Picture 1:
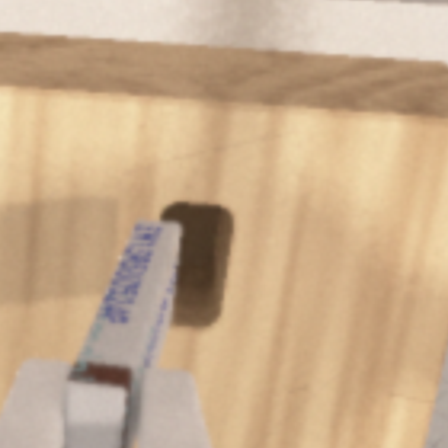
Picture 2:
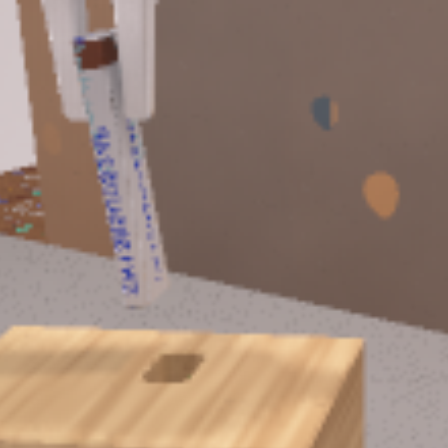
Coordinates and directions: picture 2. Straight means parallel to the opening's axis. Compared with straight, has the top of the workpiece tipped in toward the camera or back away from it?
It has tipped 2 degrees back away from the camera.

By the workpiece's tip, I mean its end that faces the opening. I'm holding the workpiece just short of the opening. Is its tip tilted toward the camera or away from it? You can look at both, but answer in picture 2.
Toward the camera.

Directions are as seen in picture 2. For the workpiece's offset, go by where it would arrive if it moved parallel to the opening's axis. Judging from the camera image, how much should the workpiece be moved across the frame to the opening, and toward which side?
4.6 mm toward the right

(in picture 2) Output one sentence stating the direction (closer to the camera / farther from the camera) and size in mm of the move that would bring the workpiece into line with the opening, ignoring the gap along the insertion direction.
Move it 6.4 mm closer to the camera.

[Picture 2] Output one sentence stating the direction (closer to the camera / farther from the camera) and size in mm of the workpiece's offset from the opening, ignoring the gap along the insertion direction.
The workpiece is 6.4 mm farther from the camera.

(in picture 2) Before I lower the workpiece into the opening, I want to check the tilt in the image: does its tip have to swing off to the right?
No

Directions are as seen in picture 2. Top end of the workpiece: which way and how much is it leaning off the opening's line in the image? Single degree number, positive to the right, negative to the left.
-6°
